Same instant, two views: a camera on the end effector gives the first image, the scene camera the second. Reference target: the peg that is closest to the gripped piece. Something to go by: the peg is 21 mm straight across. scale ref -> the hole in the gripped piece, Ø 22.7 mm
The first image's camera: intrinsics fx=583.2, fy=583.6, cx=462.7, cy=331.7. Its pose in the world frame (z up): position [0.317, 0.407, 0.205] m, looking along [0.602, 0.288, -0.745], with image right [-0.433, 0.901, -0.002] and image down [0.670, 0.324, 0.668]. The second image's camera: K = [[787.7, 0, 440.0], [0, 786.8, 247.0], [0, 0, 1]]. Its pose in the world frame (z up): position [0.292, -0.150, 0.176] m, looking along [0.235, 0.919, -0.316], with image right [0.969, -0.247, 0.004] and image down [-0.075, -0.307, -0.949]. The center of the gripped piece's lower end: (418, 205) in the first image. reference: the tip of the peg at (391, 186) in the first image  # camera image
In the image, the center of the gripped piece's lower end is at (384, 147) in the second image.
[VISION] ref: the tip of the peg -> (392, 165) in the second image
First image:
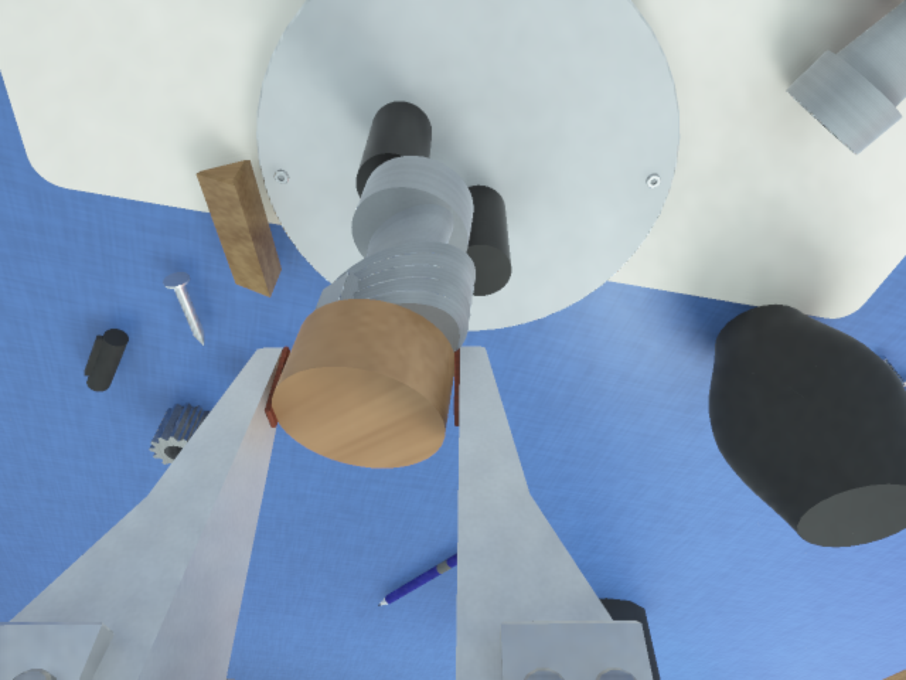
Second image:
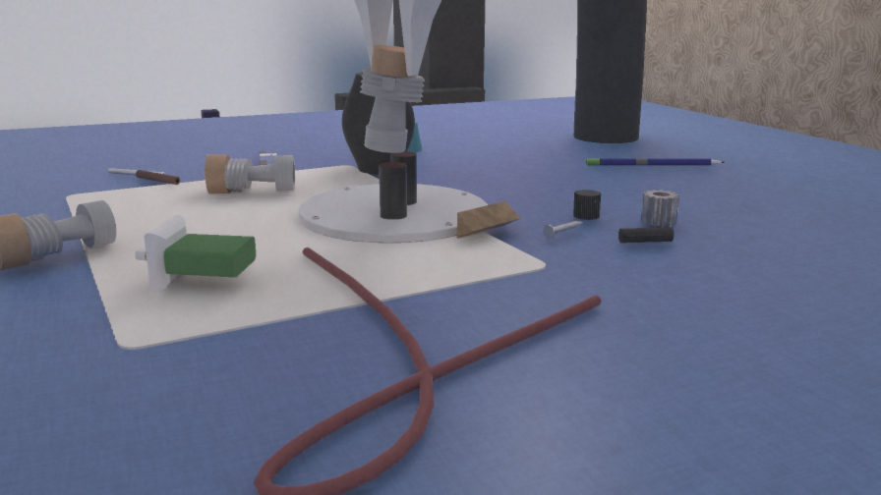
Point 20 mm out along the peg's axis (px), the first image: (384, 222)
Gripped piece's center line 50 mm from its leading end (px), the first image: (383, 334)
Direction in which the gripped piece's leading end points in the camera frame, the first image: [0.11, -0.73, 0.68]
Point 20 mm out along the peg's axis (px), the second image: (392, 138)
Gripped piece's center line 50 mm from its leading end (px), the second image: (392, 81)
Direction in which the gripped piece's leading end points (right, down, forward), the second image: [-0.14, 0.93, 0.34]
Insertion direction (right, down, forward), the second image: [0.00, 0.95, 0.32]
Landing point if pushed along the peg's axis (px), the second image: (385, 163)
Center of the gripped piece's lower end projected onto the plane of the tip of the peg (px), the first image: (421, 184)
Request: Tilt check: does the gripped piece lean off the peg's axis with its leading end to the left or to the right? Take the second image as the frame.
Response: Left
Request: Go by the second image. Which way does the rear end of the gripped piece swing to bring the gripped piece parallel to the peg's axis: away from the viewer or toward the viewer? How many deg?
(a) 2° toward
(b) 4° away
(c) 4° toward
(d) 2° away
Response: d
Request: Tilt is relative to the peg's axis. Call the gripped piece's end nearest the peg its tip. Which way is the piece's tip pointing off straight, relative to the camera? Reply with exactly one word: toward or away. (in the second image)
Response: away
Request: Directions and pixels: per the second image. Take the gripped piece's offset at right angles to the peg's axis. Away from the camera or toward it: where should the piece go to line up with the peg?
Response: Toward it
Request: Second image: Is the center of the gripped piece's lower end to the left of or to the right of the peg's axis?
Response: Left
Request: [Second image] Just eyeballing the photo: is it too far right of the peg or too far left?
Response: It's too far left.
